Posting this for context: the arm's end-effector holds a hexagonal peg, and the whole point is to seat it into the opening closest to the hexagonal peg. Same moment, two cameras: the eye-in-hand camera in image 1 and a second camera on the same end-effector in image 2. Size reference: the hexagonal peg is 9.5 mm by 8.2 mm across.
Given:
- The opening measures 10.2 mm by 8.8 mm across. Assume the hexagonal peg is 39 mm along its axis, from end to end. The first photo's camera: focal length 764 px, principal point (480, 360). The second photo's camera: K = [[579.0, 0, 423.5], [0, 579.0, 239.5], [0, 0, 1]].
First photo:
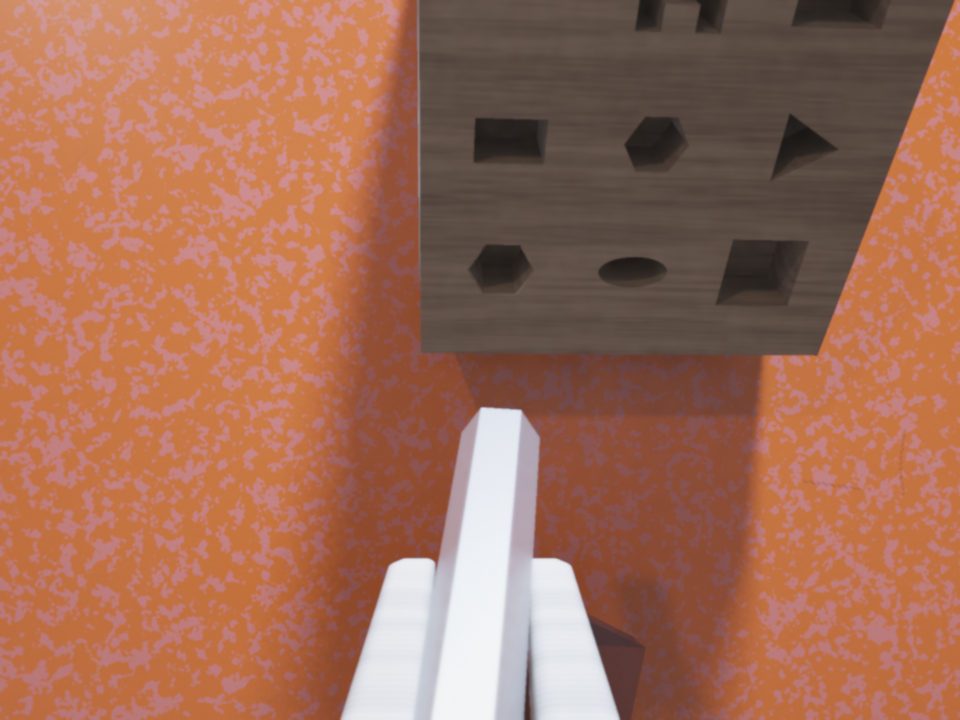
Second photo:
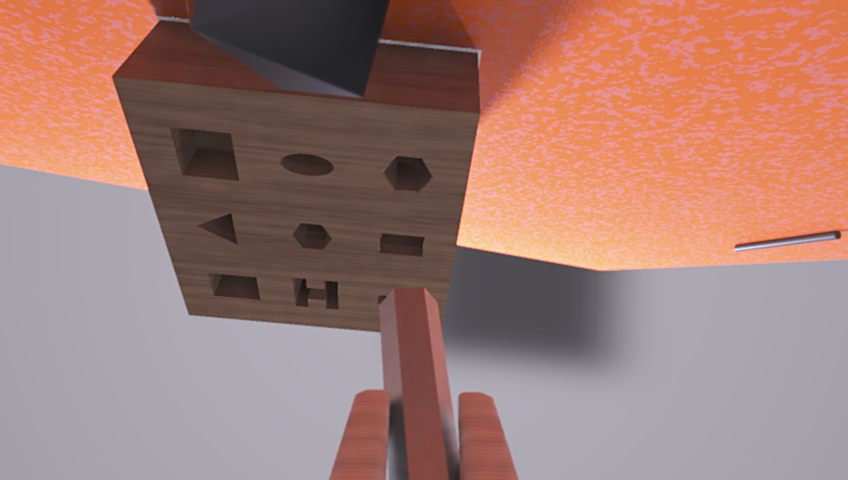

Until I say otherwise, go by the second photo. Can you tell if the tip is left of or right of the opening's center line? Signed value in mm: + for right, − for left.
+2.4
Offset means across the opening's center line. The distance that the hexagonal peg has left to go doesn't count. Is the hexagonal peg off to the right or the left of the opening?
It's off to the right.
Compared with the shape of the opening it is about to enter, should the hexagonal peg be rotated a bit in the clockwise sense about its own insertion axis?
Yes
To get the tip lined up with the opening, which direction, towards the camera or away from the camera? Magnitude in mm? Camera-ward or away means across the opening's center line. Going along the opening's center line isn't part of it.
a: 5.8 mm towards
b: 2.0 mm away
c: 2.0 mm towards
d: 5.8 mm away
b
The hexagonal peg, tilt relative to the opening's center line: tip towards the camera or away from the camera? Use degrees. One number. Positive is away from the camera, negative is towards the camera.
0
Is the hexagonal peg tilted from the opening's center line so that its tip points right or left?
left
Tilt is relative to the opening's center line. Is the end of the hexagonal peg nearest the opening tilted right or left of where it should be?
left
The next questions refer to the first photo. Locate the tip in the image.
(500, 435)
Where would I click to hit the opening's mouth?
(501, 270)
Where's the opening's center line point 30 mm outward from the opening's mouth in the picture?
(517, 392)
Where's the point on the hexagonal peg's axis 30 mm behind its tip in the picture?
(473, 659)
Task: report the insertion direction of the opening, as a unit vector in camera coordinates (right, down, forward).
[-0.04, -0.61, 0.79]
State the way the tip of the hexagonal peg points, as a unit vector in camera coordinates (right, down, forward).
[0.10, -0.59, 0.80]
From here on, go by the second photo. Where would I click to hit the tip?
(408, 304)
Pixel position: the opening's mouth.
(407, 174)
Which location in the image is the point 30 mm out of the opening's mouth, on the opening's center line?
(395, 283)
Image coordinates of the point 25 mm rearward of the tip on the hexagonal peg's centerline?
(423, 453)
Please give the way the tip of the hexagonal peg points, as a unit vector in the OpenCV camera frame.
[-0.10, -0.71, 0.70]
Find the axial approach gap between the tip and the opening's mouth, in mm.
35.8 mm
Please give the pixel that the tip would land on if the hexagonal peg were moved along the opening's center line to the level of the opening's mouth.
(419, 168)
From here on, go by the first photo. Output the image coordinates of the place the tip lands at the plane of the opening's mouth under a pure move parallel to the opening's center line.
(485, 280)
